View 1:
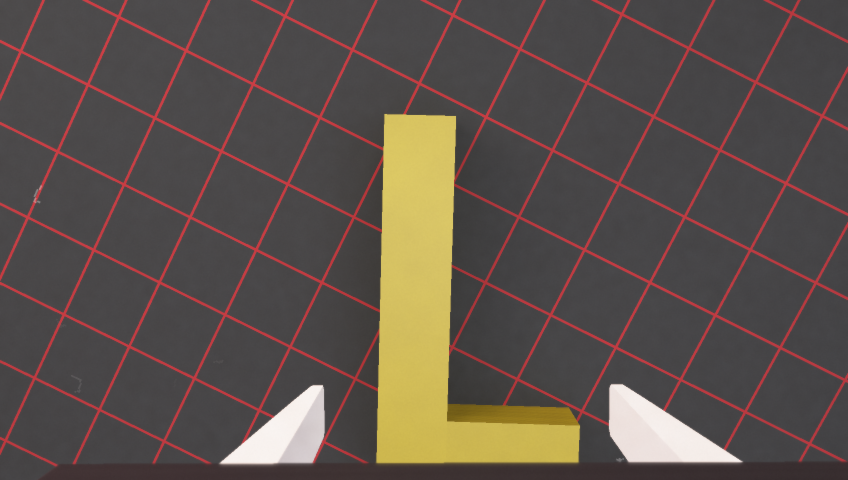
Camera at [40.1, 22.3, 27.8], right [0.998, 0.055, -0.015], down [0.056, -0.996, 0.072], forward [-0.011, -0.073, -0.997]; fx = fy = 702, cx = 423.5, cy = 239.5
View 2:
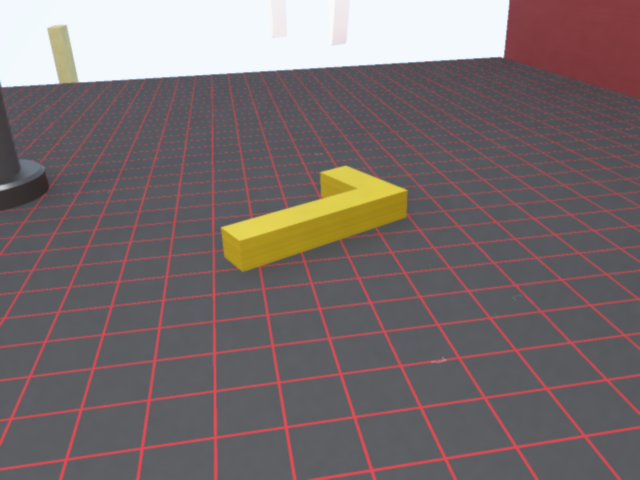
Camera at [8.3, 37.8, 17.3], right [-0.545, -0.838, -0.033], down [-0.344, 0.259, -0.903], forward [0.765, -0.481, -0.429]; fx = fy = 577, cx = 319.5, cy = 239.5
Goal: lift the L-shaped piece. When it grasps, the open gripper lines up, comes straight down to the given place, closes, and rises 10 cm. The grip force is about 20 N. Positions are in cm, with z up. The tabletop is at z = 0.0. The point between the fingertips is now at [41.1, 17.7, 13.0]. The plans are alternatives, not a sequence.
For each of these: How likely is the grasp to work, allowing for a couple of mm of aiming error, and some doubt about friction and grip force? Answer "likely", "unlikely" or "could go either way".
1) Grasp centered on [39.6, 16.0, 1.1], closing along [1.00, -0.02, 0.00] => likely
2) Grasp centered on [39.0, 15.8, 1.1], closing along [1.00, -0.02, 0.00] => likely
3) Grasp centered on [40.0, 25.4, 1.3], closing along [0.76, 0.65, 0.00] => unlikely
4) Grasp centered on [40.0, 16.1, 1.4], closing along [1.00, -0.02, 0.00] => likely
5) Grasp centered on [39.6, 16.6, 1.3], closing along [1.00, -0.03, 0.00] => likely
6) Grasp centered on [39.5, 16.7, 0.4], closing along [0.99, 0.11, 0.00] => likely
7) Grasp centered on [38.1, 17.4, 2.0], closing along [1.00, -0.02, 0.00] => could go either way
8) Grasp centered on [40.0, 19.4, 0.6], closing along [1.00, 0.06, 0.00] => likely
